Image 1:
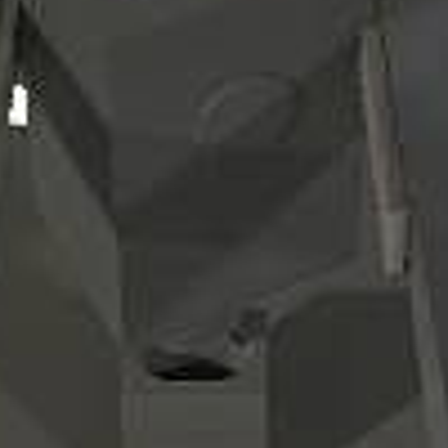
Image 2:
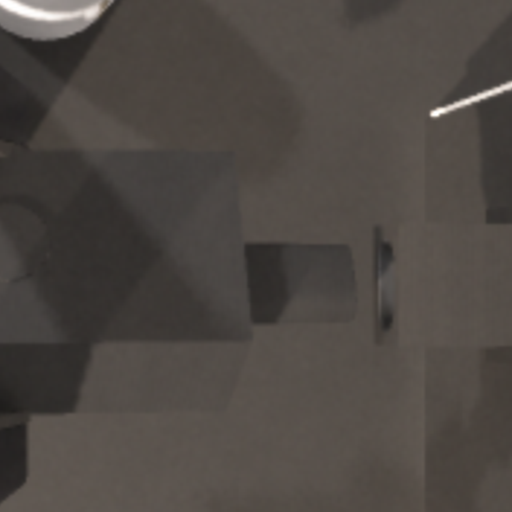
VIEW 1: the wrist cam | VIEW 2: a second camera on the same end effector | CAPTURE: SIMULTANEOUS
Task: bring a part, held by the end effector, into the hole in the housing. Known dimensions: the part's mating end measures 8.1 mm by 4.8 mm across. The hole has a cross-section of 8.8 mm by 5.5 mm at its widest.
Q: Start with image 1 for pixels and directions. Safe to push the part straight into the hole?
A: No. Turn the part 27.2° clockwise, as seen from its tail end. Then slide it straight in.

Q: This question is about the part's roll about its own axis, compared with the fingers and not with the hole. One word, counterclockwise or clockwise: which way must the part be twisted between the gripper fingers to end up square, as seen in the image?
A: clockwise

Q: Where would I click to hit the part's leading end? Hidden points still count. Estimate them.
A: (196, 323)

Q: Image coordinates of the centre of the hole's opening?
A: (194, 351)

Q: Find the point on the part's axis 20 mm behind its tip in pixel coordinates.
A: (193, 162)

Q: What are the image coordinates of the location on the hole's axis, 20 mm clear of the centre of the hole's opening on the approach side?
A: (191, 195)

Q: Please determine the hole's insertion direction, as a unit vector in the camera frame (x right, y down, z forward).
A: [0.00, 0.70, 0.71]

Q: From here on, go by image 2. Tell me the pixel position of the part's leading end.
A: (349, 283)

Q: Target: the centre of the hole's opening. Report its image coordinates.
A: (385, 285)

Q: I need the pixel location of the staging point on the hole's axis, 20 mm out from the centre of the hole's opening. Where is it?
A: (183, 285)

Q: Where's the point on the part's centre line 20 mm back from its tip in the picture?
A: (144, 283)

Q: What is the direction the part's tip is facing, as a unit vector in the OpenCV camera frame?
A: [0.98, 0.00, 0.19]

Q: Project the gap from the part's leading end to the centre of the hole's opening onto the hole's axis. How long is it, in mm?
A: 3.7 mm

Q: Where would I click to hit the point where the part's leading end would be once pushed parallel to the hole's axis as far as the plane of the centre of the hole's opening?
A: (385, 283)

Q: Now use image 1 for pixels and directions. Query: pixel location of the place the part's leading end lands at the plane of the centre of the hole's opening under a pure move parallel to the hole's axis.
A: (196, 350)
